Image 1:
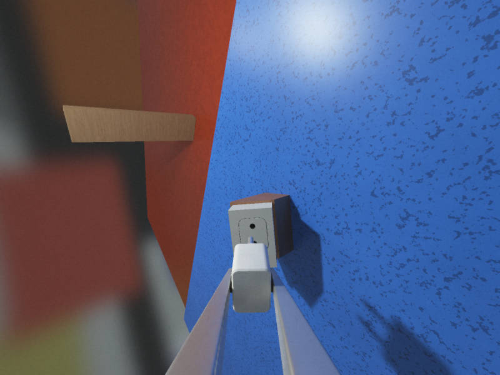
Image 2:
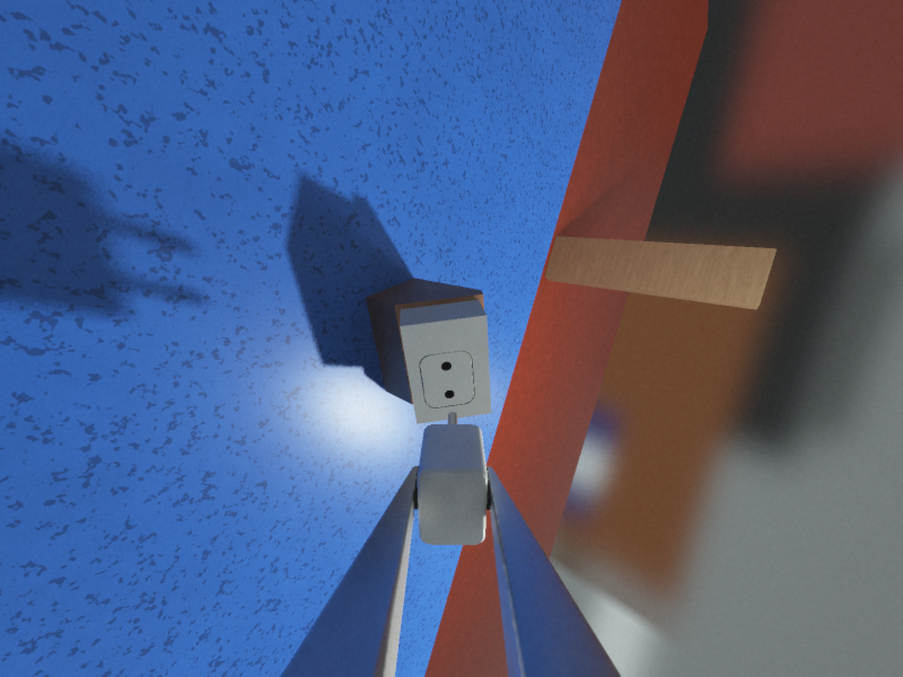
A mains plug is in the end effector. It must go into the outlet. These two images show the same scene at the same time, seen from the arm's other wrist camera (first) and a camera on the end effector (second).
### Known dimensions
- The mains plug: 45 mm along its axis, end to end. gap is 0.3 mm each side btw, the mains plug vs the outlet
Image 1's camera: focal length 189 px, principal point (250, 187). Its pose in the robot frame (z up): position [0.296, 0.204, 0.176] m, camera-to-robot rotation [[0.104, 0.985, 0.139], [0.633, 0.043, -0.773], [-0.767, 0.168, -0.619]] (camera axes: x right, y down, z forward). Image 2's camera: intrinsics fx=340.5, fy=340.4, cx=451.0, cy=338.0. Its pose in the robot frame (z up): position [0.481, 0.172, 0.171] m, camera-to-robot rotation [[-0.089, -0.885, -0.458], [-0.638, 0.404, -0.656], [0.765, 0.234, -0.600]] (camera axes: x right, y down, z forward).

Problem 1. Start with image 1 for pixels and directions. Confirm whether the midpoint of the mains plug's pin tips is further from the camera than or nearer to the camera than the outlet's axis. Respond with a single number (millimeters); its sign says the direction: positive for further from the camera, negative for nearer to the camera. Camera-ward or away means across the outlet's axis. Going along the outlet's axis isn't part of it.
-4.3
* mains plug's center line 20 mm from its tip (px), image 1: (251, 264)

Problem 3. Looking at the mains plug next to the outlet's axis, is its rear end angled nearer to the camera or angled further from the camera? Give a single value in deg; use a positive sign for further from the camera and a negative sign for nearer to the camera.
6.0

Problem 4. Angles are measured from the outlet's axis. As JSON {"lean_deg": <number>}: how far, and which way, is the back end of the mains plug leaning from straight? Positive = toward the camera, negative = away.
{"lean_deg": -6.0}

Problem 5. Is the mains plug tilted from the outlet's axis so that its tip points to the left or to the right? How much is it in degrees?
8.5° left

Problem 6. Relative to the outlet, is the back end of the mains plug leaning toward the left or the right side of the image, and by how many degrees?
Toward the right side, 8.5 degrees
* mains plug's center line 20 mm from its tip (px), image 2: (452, 461)
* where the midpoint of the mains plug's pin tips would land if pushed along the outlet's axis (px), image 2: (444, 386)
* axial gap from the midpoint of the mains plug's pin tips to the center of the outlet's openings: 37.8 mm
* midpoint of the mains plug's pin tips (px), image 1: (250, 248)
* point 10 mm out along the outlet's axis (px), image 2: (449, 391)
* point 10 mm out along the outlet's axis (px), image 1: (252, 239)
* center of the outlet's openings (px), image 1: (253, 234)
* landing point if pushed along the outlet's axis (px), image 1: (255, 231)
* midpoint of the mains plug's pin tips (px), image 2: (452, 433)
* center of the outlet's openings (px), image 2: (447, 380)

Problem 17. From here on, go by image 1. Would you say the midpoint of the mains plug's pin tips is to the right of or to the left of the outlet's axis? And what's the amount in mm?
0.8 mm right

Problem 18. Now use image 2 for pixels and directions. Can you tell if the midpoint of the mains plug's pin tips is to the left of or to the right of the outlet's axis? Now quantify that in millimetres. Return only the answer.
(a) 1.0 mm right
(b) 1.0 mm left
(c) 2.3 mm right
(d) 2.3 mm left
d
